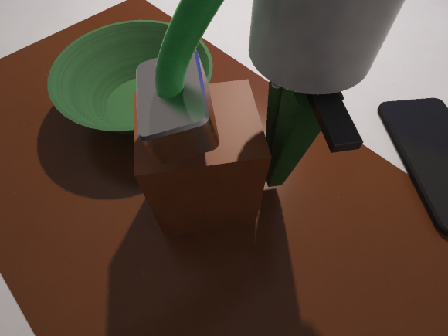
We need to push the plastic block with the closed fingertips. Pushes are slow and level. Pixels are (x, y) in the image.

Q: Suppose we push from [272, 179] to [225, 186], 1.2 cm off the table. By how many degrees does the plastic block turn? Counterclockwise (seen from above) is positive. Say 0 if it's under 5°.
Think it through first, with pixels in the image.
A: In the image, it goes mostly left.
The center of mass is at [202, 165]. Projected to the push's height, it's at [204, 189].
The push's line passes through the center of mass.
Pushing left, through the center of mass, slides it with almost no turn.
Answer: 0
